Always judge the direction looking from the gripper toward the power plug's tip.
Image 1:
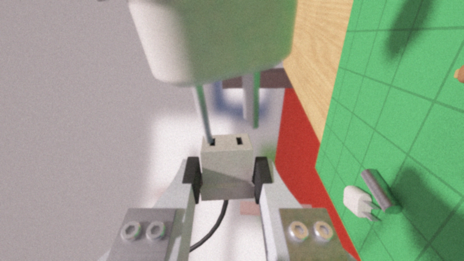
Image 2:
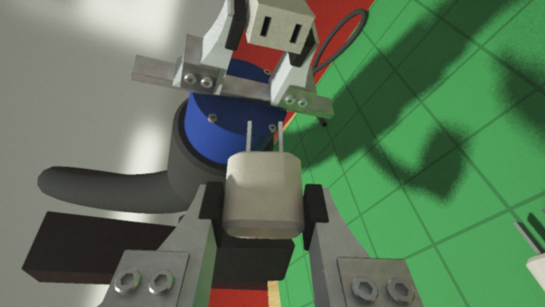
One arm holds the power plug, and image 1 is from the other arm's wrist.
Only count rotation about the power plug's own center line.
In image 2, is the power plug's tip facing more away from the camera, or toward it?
Away
